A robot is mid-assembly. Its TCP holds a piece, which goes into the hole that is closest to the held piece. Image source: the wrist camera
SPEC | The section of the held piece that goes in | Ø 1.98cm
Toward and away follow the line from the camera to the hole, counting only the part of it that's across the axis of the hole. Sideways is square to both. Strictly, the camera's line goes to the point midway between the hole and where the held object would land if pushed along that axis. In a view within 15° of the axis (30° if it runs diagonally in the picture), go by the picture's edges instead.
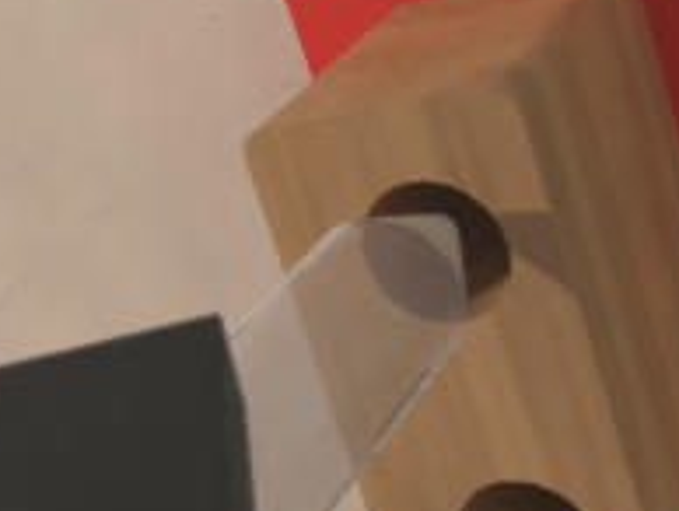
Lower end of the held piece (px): (440, 232)
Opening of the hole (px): (435, 253)
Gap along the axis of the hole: 6.0 mm
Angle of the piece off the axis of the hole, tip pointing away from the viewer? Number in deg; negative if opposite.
0
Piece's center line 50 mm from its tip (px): (265, 436)
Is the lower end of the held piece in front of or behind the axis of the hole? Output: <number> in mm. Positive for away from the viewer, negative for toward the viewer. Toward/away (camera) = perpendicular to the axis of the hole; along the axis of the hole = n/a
-6.9
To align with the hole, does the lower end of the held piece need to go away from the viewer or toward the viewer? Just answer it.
Away
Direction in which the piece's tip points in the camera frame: [0.48, -0.39, 0.79]
